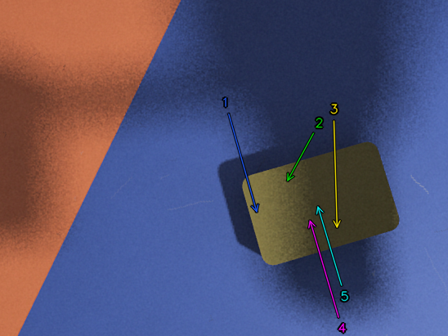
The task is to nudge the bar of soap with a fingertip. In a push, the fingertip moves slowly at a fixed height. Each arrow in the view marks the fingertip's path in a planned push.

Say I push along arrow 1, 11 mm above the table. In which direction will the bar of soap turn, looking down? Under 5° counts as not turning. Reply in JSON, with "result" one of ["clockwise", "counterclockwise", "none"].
{"result": "counterclockwise"}
